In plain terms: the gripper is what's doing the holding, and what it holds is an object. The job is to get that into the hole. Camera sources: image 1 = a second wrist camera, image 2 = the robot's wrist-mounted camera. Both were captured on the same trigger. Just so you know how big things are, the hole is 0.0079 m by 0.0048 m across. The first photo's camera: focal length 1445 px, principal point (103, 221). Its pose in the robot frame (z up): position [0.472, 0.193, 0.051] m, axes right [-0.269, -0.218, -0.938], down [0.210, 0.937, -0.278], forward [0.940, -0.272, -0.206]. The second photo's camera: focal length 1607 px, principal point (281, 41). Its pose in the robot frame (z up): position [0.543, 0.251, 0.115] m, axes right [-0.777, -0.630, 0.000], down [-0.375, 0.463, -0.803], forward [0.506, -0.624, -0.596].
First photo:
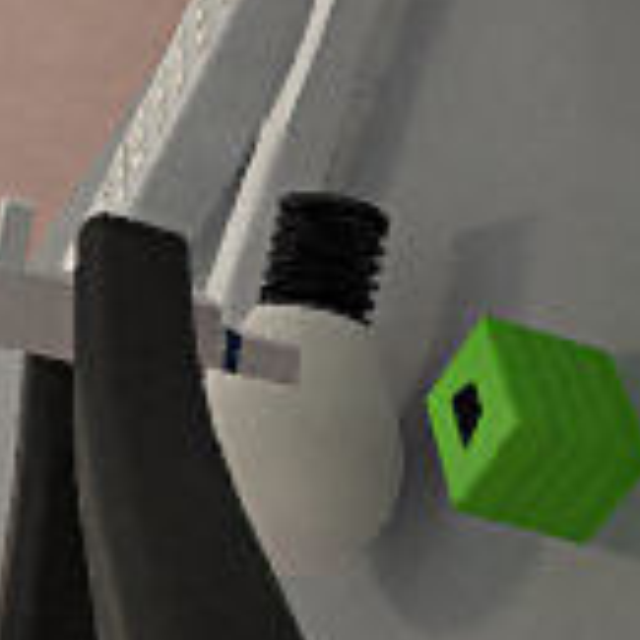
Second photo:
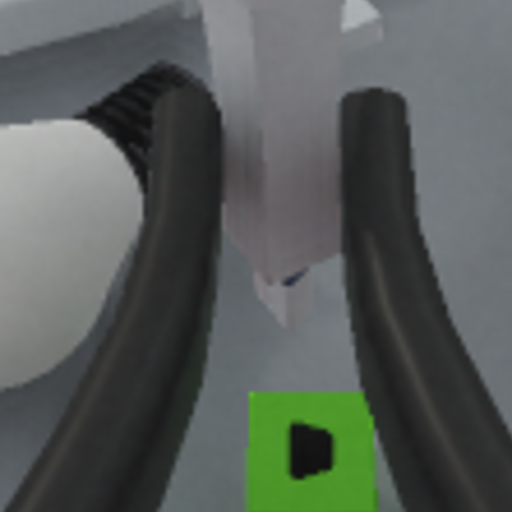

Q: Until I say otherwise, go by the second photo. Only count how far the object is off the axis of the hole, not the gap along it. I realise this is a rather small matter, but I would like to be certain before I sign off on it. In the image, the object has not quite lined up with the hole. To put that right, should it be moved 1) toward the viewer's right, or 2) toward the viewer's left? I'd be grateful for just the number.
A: 1
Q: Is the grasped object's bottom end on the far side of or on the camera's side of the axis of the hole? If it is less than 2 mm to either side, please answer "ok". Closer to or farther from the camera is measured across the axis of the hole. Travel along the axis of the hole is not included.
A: Far side
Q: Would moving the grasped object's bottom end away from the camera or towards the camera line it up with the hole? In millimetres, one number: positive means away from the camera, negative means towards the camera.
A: -3
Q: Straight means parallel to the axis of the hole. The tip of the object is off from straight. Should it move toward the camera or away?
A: toward
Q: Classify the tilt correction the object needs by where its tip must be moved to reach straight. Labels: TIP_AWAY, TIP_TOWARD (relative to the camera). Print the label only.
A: TIP_TOWARD
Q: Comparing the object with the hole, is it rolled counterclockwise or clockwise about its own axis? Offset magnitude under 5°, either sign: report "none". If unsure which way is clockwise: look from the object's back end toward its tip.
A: Counterclockwise
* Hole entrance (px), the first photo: (467, 409)
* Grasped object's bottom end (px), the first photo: (291, 362)
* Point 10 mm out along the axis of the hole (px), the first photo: (384, 386)
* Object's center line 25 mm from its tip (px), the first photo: (68, 314)
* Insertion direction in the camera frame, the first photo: [0.94, 0.28, 0.21]
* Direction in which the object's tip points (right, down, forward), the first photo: [0.95, 0.22, 0.21]
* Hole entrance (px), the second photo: (311, 450)
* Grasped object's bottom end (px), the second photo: (288, 304)
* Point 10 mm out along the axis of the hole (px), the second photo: (312, 387)
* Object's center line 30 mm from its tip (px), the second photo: (274, 80)
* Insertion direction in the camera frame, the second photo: [0.00, 0.80, 0.60]
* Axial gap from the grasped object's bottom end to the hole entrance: 19 mm
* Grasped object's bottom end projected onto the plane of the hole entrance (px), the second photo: (287, 429)
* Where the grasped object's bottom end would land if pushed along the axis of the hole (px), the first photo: (451, 407)
